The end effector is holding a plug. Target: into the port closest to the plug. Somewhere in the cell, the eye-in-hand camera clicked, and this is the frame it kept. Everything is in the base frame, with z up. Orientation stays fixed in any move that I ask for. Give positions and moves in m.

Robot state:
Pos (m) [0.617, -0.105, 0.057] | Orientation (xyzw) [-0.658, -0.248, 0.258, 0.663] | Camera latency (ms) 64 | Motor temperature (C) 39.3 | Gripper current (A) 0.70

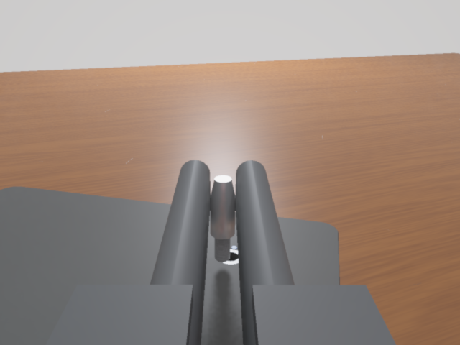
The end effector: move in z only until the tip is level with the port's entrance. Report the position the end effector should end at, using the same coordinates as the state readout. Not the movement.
[0.617, -0.105, 0.055]
